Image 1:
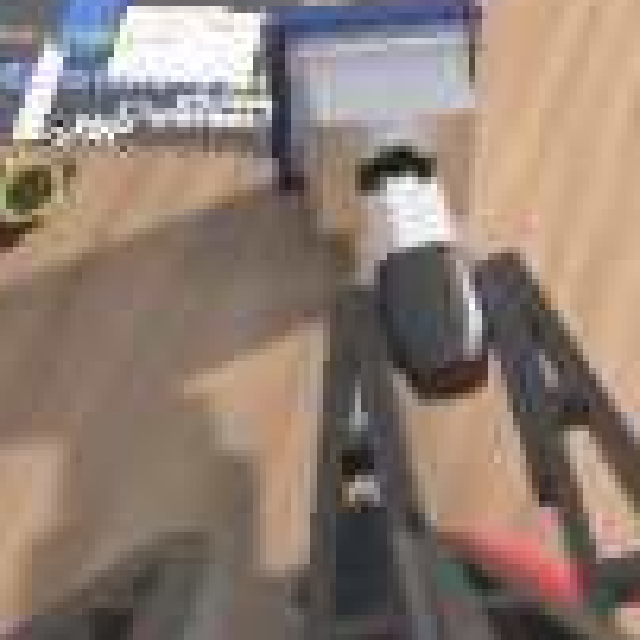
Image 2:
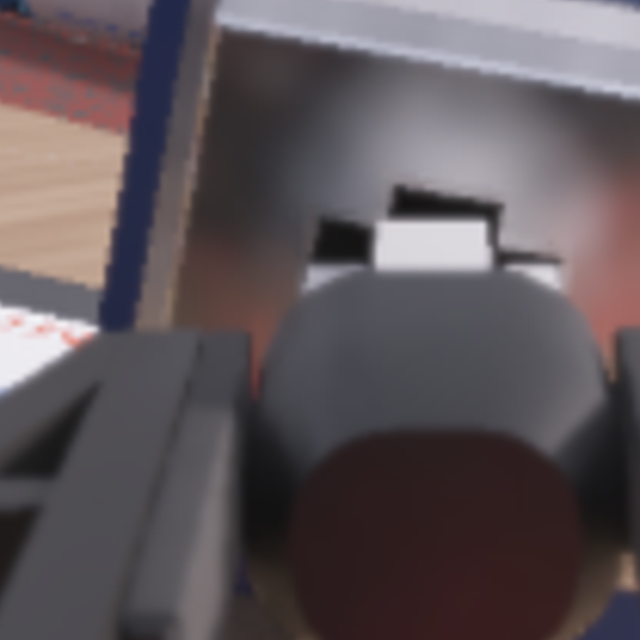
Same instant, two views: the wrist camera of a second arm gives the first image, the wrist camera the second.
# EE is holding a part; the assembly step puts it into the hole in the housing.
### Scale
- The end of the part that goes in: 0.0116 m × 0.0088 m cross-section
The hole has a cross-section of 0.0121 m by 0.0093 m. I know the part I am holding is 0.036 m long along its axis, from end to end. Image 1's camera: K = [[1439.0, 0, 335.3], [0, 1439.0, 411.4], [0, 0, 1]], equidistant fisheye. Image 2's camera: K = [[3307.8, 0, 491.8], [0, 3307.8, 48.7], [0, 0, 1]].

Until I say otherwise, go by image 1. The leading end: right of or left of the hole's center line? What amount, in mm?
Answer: right, 0.2 mm

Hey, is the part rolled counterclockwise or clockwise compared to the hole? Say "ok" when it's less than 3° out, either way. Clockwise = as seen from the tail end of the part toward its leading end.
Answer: counterclockwise
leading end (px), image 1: (404, 200)
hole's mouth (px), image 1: (395, 173)
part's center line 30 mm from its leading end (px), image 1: (441, 347)
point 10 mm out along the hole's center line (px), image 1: (407, 217)
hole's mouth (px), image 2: (428, 307)
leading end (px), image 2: (432, 334)
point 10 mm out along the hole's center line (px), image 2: (428, 352)
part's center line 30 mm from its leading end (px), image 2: (435, 505)
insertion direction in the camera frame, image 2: [-0.02, -0.13, 0.99]
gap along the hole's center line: 6.3 mm
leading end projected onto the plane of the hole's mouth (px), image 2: (432, 306)
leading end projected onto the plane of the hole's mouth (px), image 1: (396, 173)
